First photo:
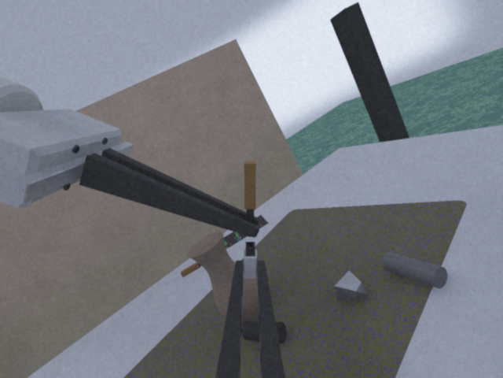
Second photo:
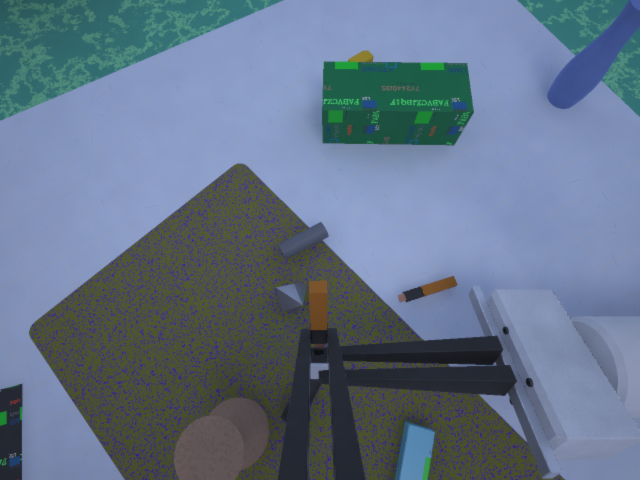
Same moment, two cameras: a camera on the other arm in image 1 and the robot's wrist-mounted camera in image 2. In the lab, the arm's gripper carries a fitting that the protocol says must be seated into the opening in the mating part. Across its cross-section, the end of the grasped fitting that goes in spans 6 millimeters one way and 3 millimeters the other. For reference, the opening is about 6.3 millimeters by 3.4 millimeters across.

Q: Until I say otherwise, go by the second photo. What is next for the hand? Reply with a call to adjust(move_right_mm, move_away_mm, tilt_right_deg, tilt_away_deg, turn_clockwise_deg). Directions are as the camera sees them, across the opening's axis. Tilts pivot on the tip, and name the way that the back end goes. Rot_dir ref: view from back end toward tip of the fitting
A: adjust(-0.1, -0.1, 0, 0, 0)
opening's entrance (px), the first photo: (250, 244)
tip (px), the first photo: (250, 235)
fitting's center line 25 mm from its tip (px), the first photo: (250, 201)
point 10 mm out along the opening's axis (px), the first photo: (250, 231)
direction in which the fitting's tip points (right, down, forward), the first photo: [0.00, 0.96, 0.30]
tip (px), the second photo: (319, 345)
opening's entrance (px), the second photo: (319, 351)
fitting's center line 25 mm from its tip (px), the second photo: (318, 319)
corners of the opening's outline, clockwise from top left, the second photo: (313, 349), (324, 349), (324, 354), (313, 354)
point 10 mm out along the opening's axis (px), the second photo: (318, 342)
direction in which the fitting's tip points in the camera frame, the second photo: [0.01, 0.73, 0.68]
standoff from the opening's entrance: 7.3 mm
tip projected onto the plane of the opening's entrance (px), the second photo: (319, 351)
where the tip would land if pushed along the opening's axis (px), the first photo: (250, 244)
